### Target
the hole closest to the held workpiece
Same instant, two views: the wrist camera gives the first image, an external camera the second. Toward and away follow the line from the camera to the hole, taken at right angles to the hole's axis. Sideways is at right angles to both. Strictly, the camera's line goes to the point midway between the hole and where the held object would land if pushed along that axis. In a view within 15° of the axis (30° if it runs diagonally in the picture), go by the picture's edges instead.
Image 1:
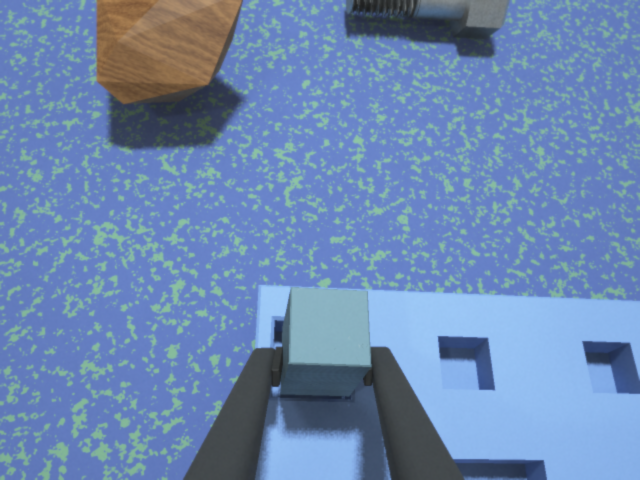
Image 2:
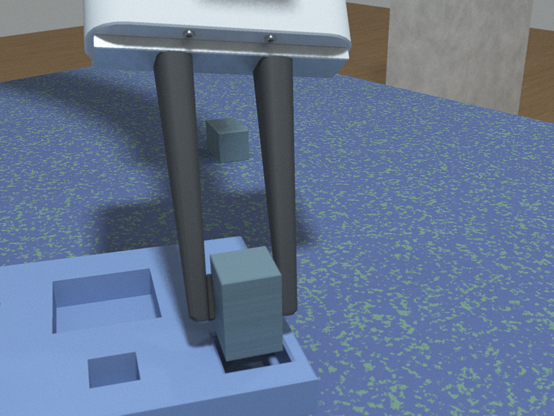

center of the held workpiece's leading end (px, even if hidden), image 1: (314, 361)

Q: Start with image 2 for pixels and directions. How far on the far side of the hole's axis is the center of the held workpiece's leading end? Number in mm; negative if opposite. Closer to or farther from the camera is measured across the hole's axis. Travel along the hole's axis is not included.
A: 2
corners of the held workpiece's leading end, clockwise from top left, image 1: (283, 329), (346, 331), (347, 395), (281, 393)
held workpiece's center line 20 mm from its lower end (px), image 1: (323, 342)
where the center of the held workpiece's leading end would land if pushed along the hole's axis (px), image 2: (248, 344)
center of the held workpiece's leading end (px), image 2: (247, 339)
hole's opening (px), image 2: (250, 346)
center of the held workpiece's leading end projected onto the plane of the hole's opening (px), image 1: (314, 363)
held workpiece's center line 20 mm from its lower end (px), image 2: (246, 297)
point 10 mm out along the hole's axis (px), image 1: (315, 349)
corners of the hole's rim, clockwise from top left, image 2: (211, 333), (273, 323), (292, 360), (225, 371)

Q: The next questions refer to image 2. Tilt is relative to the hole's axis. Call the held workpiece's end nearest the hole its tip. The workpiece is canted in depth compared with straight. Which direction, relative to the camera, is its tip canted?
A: Away from the camera
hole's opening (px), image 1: (312, 357)
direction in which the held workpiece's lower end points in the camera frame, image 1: [-0.13, 0.48, 0.87]
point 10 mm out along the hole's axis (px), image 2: (250, 324)
